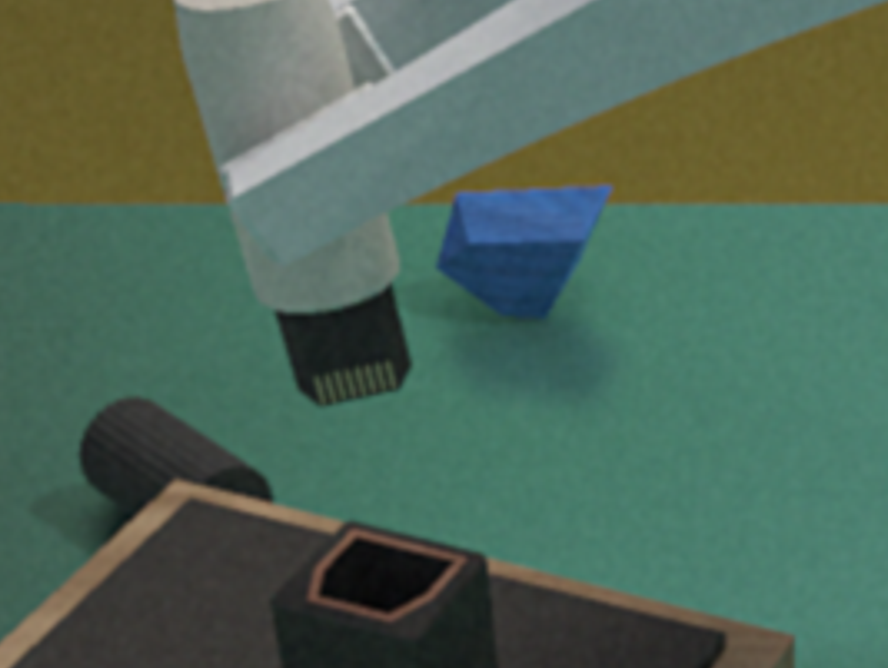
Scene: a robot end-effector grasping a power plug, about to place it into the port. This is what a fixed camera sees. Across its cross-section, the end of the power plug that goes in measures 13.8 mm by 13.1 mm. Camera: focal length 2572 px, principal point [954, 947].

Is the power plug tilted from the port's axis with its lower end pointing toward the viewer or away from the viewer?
toward
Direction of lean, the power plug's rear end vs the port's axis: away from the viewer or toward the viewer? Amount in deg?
away, 4°
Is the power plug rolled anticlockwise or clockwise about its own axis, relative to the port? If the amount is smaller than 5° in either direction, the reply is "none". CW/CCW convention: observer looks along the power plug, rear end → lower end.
anticlockwise
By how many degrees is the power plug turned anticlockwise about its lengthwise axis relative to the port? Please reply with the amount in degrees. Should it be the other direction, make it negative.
35
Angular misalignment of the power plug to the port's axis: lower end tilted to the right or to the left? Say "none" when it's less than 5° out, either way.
right
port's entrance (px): [379, 576]
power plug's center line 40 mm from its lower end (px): [263, 46]
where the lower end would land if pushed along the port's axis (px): [381, 575]
